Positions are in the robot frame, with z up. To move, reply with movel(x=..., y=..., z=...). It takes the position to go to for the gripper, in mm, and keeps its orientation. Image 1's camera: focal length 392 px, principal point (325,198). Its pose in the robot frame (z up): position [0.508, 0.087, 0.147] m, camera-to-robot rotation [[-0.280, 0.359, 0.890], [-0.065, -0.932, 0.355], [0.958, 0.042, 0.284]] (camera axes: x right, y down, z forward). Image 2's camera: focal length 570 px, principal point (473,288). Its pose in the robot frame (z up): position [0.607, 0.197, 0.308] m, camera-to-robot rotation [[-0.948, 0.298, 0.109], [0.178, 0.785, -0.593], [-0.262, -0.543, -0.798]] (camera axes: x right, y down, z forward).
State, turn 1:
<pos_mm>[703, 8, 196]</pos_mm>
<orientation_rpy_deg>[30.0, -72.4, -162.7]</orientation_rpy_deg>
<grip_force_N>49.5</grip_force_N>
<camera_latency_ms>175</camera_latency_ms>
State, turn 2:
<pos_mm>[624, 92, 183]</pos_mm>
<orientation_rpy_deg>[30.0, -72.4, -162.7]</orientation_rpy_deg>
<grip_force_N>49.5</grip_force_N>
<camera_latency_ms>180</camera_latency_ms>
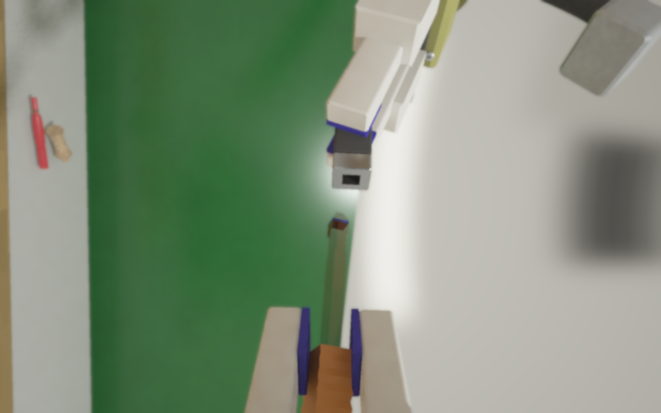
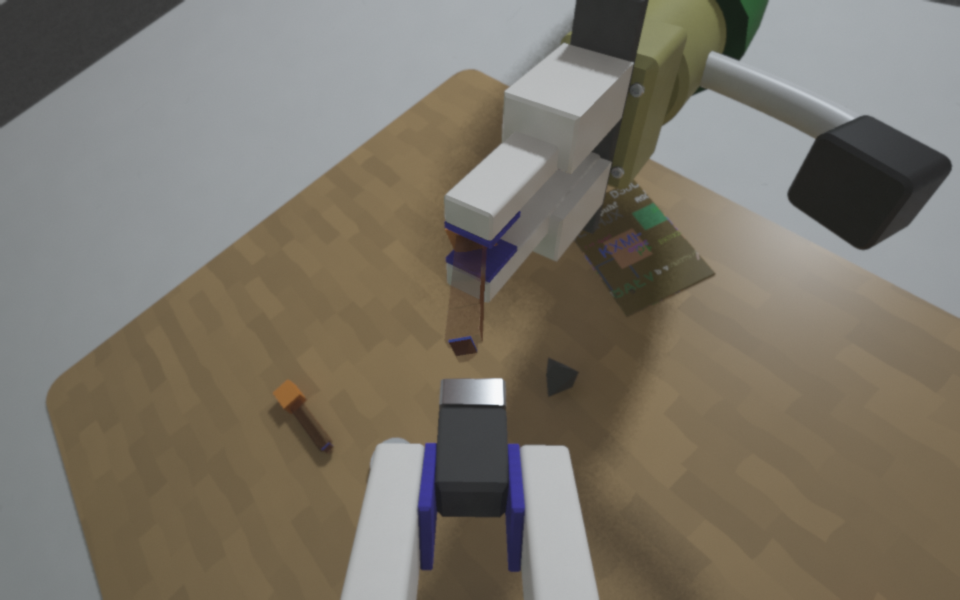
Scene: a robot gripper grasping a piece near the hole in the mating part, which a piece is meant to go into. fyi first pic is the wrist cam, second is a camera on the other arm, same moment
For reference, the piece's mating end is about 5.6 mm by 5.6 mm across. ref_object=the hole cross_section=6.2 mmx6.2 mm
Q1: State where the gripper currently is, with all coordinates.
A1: [624, 92, 183]

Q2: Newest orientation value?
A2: [30.0, -72.4, -162.7]

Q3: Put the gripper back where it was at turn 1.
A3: movel(x=703, y=8, z=196)

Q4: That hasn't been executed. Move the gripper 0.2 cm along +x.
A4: movel(x=626, y=92, z=183)
